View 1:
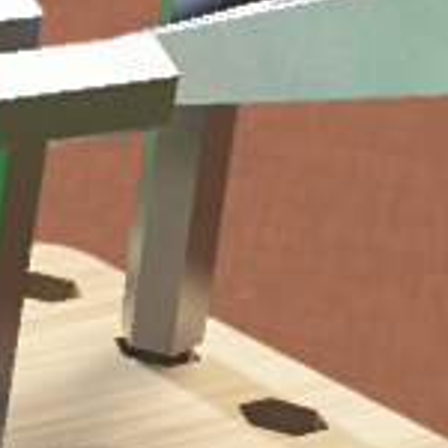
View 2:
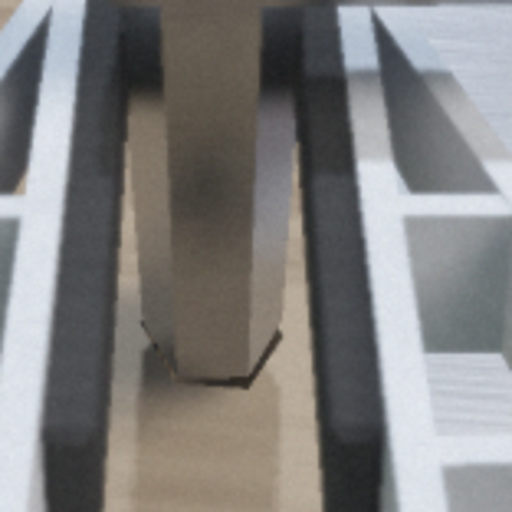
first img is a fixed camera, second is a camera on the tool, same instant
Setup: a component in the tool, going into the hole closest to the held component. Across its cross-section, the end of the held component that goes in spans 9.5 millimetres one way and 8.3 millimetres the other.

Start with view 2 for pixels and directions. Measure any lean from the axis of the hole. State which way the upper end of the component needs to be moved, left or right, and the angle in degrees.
Right, 7.6 degrees
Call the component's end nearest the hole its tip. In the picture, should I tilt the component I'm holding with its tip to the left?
Yes
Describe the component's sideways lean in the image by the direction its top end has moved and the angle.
Left, 7.6°
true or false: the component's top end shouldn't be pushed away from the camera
false
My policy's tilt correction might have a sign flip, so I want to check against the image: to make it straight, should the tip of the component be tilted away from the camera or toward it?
The tip should be tilted toward the camera.
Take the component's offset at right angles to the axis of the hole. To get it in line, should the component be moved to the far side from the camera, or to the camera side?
To the far side from the camera, 0.6 mm.
